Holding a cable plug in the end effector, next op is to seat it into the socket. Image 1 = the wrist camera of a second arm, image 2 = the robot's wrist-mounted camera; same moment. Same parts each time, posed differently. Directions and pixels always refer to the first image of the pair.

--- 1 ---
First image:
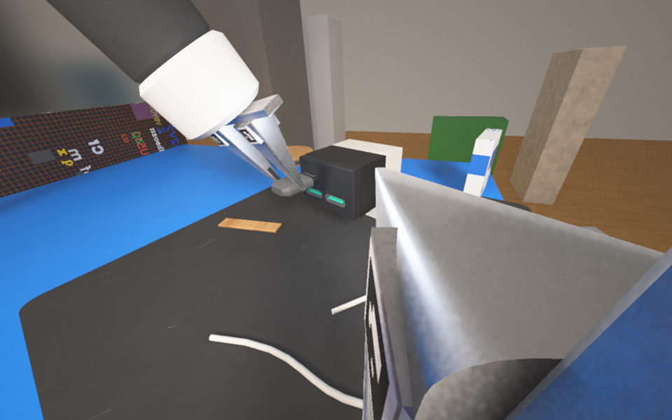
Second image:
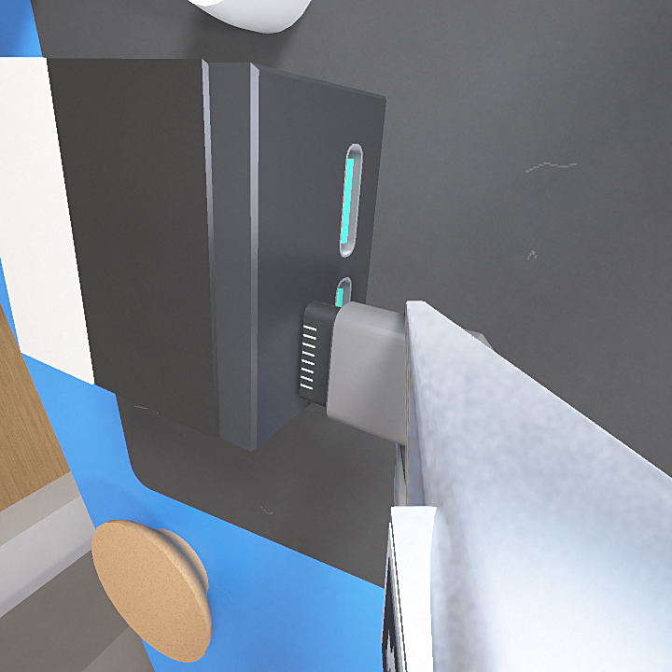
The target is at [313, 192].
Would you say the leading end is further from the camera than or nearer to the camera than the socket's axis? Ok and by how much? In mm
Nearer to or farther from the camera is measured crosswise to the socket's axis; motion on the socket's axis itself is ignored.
Nearer, 10 mm
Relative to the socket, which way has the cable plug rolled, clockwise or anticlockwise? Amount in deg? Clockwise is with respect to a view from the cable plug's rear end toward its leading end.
Clockwise, 1°
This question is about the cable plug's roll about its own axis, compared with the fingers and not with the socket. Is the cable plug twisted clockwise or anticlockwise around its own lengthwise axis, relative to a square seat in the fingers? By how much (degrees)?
Clockwise, 11°
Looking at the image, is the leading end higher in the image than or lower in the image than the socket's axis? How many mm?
Higher, 17 mm
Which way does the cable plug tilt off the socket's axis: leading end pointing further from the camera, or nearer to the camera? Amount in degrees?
0°
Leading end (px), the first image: [310, 176]
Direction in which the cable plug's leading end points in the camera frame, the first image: [0.66, -0.40, 0.63]

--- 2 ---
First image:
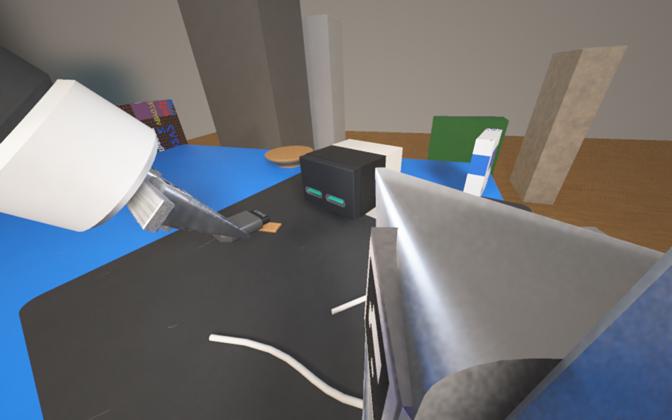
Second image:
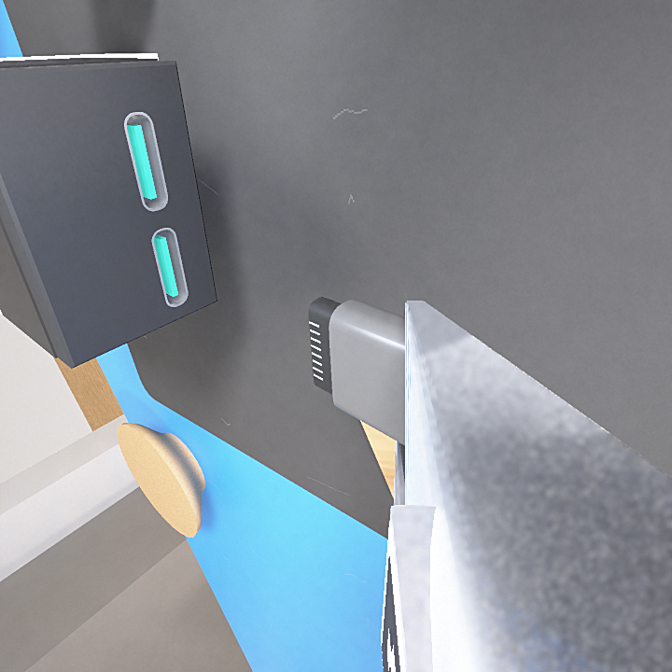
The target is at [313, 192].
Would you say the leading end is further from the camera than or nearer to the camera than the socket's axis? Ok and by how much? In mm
Further, 2 mm
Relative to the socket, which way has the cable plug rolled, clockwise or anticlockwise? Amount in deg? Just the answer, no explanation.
Clockwise, 1°
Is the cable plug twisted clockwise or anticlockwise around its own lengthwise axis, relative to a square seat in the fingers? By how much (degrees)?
0°
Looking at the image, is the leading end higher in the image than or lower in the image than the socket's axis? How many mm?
Higher, 1 mm
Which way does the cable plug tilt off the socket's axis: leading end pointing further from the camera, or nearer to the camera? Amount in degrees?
Further, 4°
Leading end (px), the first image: [262, 215]
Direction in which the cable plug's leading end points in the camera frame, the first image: [0.63, -0.36, 0.69]

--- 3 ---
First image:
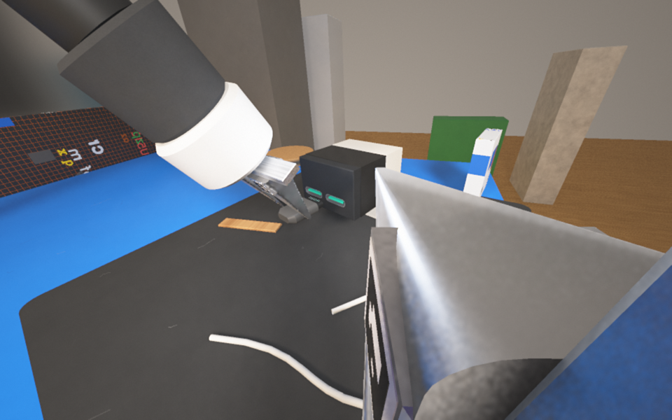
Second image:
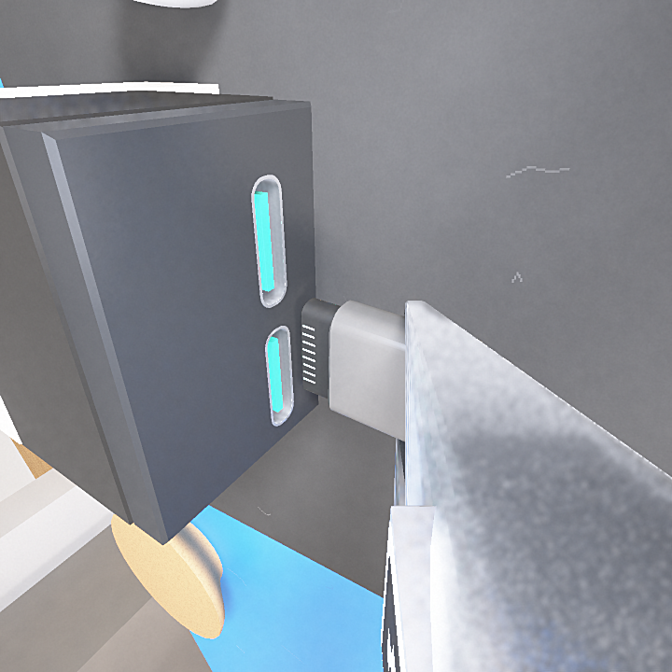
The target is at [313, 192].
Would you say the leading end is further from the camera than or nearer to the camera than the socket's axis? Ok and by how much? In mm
0 mm
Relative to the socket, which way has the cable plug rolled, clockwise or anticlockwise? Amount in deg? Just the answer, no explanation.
Anticlockwise, 1°
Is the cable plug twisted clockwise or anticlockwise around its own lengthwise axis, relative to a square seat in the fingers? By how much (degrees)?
0°
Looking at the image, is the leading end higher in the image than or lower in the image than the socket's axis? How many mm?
Lower, 11 mm
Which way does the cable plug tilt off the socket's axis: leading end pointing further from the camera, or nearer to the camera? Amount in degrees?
Nearer, 3°
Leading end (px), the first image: [316, 201]
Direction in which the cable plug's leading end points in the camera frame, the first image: [0.69, -0.41, 0.59]

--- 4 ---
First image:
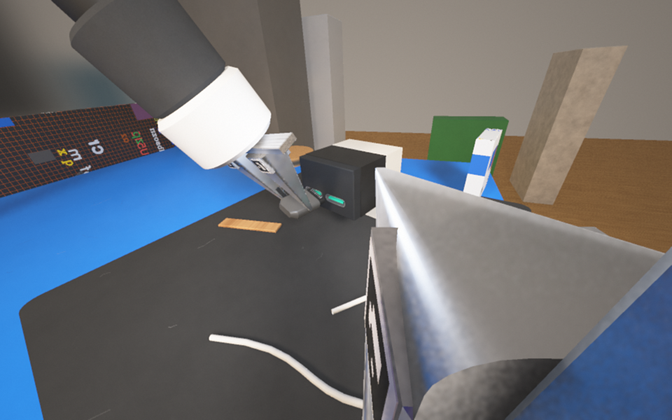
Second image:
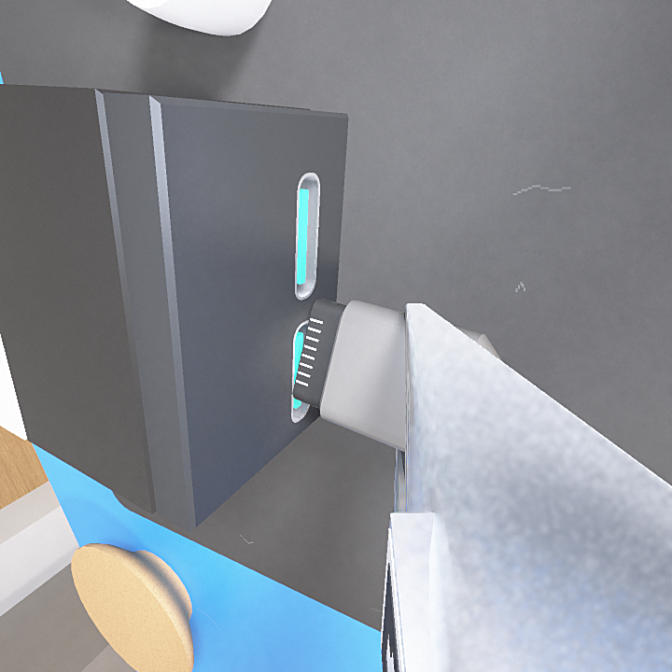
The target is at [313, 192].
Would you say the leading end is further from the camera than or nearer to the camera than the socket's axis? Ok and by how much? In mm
Nearer, 4 mm
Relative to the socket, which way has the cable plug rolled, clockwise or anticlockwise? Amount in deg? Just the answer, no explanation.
Clockwise, 19°
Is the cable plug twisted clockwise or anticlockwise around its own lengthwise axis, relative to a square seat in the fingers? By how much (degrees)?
Clockwise, 27°
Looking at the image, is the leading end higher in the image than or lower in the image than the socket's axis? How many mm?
Lower, 5 mm
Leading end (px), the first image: [317, 195]
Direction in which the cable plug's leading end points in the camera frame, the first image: [0.67, -0.38, 0.64]
